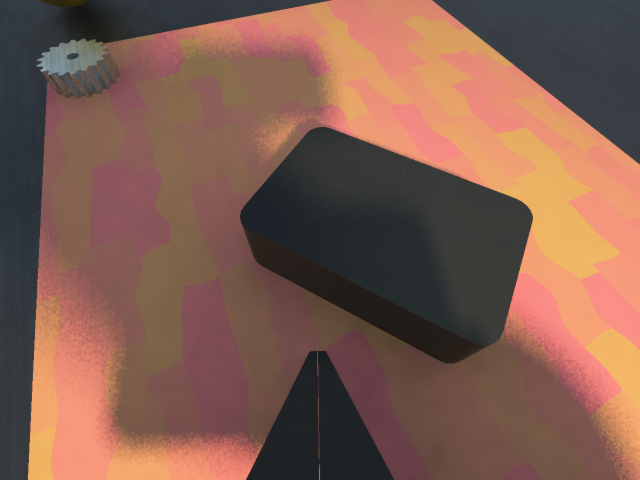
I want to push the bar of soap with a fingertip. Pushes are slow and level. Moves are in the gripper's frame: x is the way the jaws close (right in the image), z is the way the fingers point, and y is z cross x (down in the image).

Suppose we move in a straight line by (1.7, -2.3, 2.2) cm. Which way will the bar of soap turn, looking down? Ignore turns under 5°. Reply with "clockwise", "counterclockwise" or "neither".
neither
